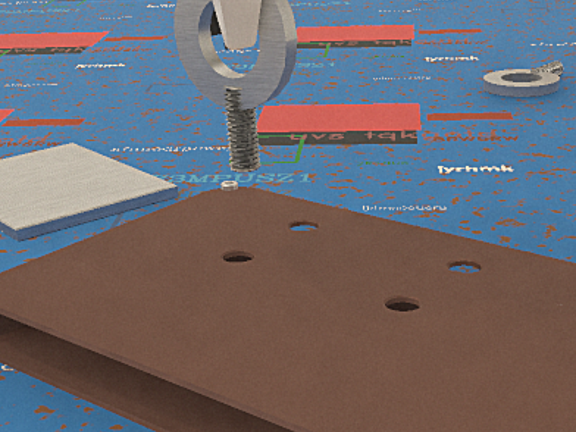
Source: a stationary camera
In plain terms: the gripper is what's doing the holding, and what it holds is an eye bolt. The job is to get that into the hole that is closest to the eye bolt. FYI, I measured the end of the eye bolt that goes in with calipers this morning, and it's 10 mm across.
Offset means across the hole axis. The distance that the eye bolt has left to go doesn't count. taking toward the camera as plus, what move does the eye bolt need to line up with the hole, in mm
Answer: +2 mm
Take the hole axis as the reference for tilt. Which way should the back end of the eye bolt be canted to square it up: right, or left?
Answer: It should be canted right.
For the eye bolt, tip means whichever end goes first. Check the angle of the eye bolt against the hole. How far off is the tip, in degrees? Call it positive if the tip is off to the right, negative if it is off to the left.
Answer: +1.7°
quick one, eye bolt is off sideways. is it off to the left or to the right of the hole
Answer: to the right
